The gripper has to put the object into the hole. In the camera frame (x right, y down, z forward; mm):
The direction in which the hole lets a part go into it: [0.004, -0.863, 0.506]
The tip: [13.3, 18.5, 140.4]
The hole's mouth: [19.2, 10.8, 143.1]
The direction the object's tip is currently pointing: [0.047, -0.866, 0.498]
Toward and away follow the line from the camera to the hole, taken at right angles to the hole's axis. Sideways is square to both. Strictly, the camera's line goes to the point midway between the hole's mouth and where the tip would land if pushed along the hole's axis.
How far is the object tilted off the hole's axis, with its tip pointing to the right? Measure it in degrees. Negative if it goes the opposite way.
2.5
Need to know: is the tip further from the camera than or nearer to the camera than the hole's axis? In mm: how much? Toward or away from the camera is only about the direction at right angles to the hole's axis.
further, 0.9 mm
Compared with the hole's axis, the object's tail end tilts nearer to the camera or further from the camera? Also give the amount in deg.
further, 0.2°
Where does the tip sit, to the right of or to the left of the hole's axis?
left
